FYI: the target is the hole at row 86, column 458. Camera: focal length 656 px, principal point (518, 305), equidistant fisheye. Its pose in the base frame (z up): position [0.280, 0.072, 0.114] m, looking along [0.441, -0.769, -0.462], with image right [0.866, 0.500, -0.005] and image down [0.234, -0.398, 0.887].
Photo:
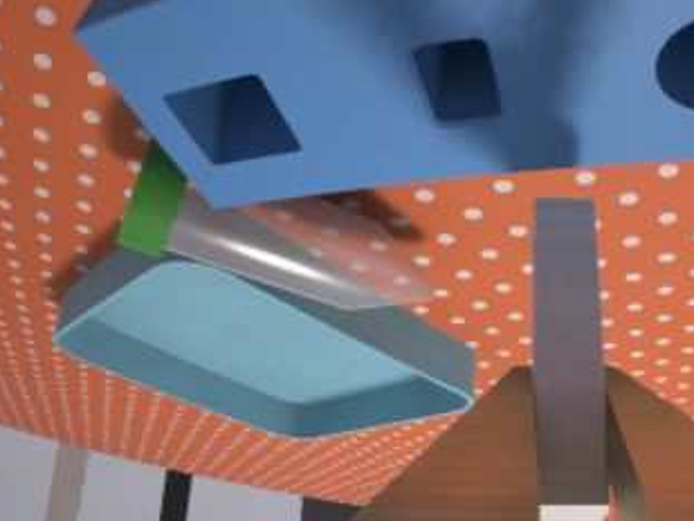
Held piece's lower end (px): (562, 226)
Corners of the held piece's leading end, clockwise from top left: (534, 197), (595, 198), (587, 252), (532, 252)
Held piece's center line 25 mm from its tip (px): (565, 339)
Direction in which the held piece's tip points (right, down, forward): [0.01, -0.86, 0.50]
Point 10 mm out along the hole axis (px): (455, 127)
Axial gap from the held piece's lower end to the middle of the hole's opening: 12.4 mm
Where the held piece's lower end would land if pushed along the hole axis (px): (560, 177)
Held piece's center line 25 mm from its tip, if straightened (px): (565, 342)
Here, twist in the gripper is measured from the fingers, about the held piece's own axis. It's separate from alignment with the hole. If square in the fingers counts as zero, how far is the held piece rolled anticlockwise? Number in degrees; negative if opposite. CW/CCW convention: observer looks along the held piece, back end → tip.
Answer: 0
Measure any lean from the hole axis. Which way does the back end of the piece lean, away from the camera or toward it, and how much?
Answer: Toward the camera, 3 degrees.
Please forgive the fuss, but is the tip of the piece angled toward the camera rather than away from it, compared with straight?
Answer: No
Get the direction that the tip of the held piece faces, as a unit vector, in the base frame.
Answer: [0.03, -0.04, -1.00]
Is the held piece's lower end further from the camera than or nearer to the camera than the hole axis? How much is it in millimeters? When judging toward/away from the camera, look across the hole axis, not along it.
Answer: 26.0 mm further
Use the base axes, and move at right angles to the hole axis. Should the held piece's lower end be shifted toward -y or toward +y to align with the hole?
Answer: +y
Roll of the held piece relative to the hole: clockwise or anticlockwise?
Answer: Clockwise
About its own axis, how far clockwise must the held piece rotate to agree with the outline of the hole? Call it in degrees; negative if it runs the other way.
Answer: -8
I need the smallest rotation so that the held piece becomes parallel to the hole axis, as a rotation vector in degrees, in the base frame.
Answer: [2, 2, 0]
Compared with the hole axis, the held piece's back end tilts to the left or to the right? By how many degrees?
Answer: 1° left
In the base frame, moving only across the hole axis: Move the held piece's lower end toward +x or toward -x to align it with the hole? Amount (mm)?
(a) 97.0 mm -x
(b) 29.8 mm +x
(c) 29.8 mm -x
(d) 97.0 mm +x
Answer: c
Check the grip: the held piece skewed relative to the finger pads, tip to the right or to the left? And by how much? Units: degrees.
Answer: 1° right
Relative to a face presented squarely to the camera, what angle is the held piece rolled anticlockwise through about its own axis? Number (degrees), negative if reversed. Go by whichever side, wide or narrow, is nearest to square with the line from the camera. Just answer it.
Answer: -4
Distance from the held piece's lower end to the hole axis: 32.5 mm
